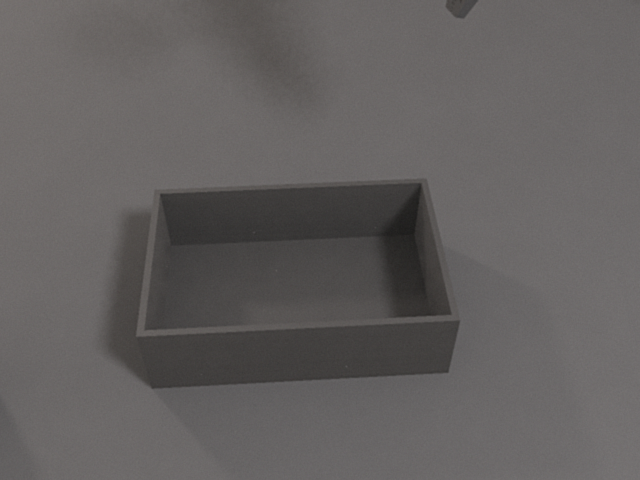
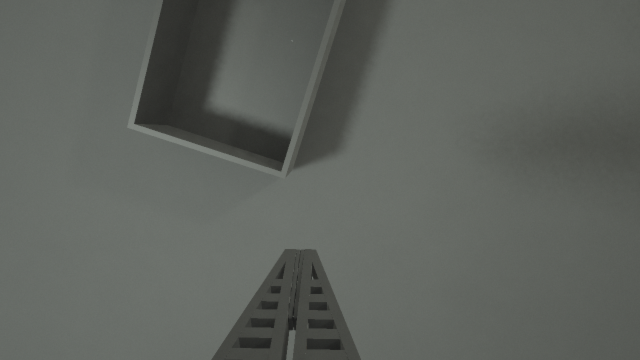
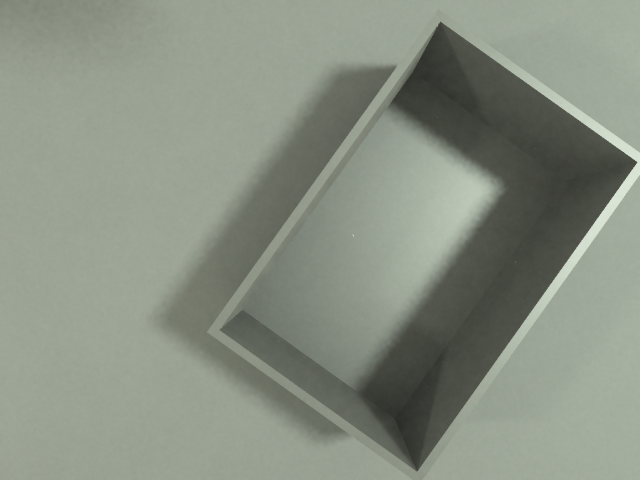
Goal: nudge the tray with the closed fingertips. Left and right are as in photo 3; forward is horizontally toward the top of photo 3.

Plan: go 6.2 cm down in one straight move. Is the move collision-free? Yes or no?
Yes
